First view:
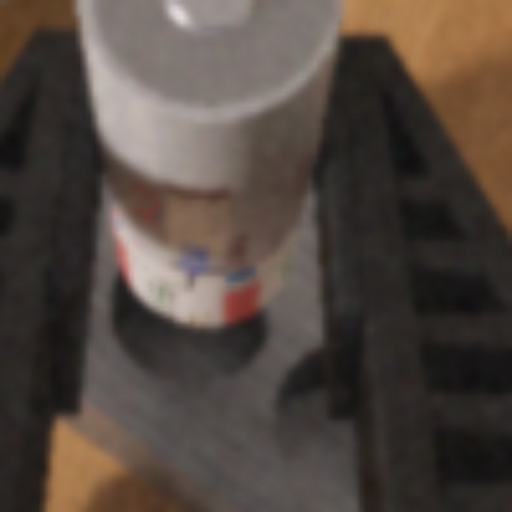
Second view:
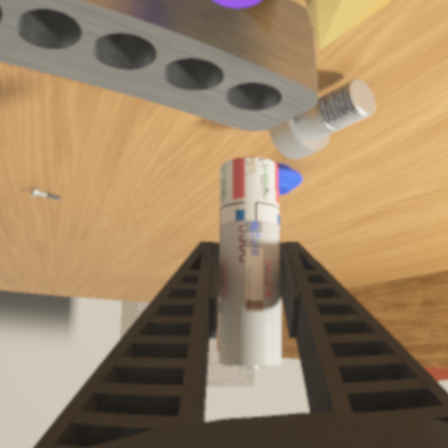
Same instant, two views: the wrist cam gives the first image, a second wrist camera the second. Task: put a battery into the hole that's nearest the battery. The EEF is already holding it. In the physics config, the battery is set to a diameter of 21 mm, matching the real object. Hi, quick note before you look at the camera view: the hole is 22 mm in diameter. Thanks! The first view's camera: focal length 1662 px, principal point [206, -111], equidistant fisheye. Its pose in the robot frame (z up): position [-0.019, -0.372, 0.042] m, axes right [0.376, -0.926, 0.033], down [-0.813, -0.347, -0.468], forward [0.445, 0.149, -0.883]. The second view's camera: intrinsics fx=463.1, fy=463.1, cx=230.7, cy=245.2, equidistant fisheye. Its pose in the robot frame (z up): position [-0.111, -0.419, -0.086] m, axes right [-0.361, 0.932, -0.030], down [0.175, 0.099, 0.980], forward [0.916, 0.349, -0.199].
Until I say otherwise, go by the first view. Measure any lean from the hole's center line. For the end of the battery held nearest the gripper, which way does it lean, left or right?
left

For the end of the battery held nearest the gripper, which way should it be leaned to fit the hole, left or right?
right

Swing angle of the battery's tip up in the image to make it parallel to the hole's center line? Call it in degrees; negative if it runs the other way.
0

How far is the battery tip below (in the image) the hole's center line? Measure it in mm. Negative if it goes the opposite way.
-1

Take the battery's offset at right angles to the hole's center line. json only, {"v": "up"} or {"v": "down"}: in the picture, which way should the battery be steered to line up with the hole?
{"v": "down"}
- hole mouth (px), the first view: [191, 306]
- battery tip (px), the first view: [207, 239]
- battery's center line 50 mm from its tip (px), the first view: [210, 86]
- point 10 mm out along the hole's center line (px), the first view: [193, 288]
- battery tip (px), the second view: [248, 167]
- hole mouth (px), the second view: [253, 97]
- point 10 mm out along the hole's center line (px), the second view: [253, 120]
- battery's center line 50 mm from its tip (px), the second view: [250, 306]
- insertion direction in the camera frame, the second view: [0.03, -0.98, 0.20]
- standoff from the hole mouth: 29 mm
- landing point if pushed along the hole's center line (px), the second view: [250, 98]
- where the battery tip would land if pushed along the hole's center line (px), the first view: [200, 297]

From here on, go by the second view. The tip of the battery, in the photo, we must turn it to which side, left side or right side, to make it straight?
right

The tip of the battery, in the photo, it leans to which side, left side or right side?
left

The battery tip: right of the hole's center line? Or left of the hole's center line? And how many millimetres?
left, 1 mm

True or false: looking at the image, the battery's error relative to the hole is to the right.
False
